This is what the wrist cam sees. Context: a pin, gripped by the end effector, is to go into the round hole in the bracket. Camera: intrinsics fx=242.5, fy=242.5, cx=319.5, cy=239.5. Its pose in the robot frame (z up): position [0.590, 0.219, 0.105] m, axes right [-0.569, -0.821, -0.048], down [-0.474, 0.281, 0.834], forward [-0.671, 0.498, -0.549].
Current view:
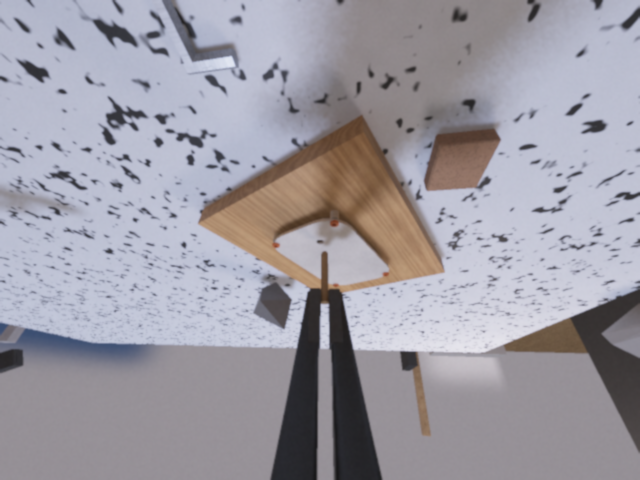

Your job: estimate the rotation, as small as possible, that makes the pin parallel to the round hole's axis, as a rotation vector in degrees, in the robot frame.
[-5, -4, 0]

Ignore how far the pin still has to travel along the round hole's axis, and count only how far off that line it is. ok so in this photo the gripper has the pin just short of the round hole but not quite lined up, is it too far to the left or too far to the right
too far to the right

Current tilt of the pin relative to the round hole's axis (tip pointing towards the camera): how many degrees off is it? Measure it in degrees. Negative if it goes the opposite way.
-6.7

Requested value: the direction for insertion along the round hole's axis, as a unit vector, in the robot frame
[0.00, 0.00, -1.00]

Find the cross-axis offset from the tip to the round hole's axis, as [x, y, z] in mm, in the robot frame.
[5.3, 0.1, 0.0]

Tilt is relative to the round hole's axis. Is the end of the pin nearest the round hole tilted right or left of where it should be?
left

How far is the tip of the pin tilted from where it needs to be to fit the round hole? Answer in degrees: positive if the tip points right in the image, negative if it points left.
-1.9°

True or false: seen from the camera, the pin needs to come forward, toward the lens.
True
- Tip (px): (324, 251)
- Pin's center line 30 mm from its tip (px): (324, 293)
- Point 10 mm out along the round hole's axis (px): (319, 255)
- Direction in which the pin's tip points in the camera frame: [0.01, -0.77, 0.64]
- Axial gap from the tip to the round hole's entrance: 4 mm
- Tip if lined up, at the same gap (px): (319, 248)
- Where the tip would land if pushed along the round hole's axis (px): (324, 245)
